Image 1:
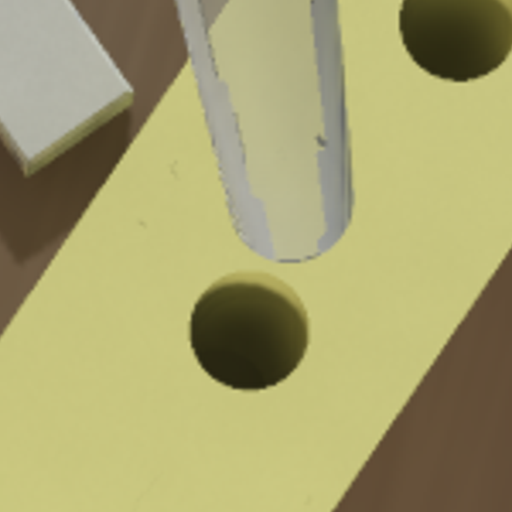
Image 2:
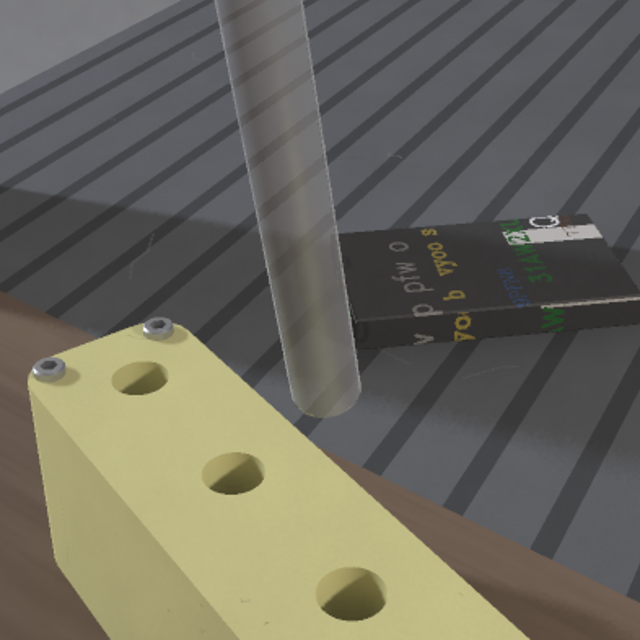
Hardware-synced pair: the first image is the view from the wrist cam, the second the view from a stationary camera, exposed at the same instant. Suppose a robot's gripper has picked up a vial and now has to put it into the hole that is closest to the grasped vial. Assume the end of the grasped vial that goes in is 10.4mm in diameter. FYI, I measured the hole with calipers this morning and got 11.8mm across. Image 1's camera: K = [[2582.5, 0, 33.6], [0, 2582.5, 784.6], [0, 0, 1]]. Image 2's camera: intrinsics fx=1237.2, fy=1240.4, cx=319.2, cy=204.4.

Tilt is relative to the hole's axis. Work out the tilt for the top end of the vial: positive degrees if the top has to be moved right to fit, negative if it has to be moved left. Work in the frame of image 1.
+8°
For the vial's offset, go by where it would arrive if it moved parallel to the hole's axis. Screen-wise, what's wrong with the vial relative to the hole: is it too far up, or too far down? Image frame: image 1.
It's too far up on the screen.
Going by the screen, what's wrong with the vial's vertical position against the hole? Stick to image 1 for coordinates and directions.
It's high
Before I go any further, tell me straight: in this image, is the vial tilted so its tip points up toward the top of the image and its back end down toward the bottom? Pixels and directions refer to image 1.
No
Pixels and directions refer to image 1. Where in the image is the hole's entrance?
(249, 330)
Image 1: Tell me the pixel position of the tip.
(291, 204)
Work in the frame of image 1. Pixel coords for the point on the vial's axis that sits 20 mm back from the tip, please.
(279, 128)
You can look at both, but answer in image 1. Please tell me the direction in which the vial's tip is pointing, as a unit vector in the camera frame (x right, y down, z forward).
[0.15, 0.07, 0.99]
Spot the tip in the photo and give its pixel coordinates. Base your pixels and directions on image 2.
(327, 395)
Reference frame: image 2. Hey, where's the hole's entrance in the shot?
(351, 593)
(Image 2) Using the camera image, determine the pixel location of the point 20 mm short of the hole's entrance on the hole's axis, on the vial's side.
(351, 497)
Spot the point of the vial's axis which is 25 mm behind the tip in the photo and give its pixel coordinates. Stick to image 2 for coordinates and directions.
(304, 261)
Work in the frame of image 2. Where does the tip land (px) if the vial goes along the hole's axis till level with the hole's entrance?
(330, 585)
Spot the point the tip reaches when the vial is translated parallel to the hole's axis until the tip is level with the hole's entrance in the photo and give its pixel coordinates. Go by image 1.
(254, 290)
